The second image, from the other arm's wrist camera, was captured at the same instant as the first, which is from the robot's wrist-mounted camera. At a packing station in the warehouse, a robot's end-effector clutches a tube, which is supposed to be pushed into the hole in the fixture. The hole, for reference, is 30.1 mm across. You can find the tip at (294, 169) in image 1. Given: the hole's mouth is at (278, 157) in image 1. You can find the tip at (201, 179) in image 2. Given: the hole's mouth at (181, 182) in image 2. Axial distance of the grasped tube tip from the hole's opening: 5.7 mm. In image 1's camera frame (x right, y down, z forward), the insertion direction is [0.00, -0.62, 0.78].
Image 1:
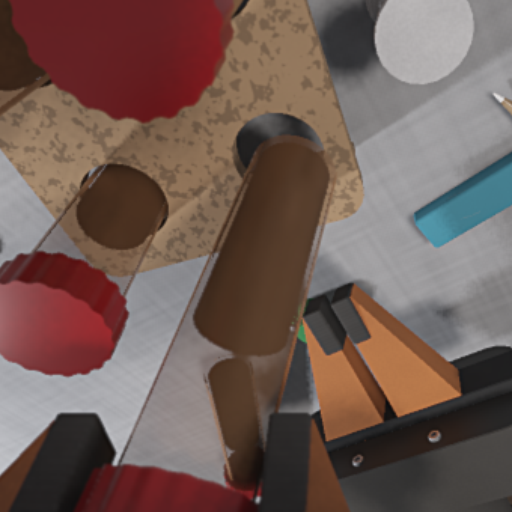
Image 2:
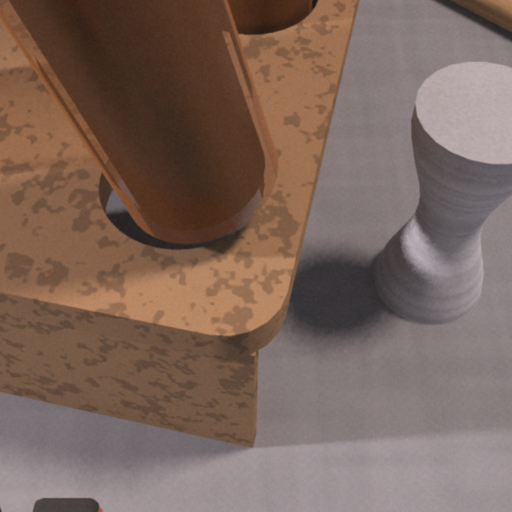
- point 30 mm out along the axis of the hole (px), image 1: (269, 206)
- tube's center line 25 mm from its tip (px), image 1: (276, 223)
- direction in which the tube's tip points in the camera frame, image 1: [0.16, -0.74, 0.65]
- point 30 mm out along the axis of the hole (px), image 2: (167, 50)
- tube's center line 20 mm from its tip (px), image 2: (164, 101)
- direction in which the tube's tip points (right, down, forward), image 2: [0.24, 0.48, 0.85]
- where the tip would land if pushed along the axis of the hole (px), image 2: (203, 199)
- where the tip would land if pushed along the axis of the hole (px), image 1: (295, 161)
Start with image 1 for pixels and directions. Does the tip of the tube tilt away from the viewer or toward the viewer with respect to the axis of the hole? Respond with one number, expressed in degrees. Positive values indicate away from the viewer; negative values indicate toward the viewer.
-12
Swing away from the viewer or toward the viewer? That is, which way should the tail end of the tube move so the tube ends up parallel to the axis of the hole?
toward
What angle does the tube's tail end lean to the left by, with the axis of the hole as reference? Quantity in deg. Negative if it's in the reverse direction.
7
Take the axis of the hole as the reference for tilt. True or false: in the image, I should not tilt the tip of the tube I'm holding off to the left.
False
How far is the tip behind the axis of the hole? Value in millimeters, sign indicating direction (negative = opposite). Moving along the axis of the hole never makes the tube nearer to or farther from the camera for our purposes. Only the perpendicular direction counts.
0
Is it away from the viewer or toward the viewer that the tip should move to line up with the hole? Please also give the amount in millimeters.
0 mm
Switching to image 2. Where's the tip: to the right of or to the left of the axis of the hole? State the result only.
right
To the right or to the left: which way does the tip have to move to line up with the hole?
left
